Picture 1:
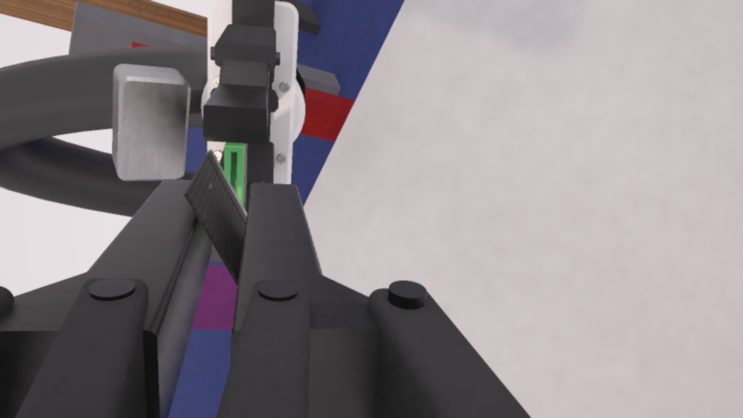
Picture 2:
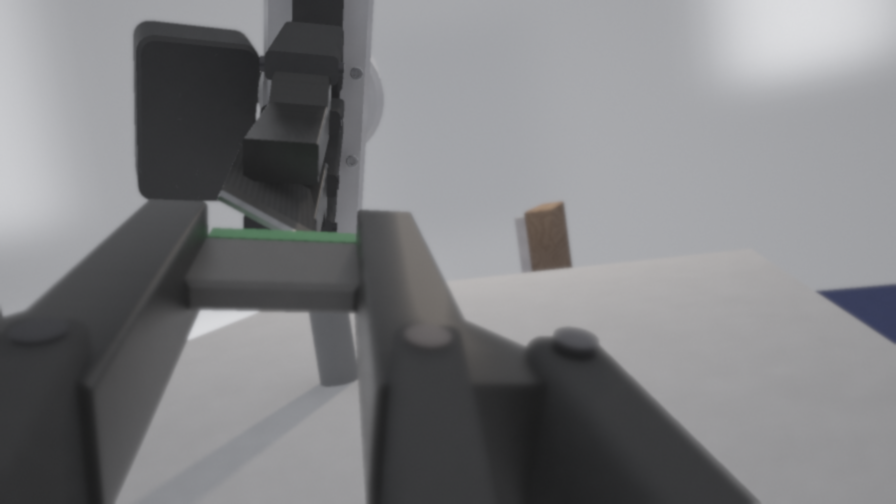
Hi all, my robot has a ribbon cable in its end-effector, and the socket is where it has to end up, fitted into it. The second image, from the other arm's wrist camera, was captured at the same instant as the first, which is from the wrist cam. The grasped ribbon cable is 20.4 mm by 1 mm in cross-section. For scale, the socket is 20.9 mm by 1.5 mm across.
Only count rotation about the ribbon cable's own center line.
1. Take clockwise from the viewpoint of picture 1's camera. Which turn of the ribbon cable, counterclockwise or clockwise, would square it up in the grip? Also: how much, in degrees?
clockwise, 29.0°
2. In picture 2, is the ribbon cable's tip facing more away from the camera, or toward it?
toward
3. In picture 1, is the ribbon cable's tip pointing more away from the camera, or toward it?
away
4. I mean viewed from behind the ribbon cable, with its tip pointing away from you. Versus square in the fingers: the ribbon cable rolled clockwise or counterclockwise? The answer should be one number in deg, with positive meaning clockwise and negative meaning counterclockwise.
-29.0
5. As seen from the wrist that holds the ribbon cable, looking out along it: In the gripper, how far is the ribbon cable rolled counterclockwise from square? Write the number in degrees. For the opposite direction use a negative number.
+29.0
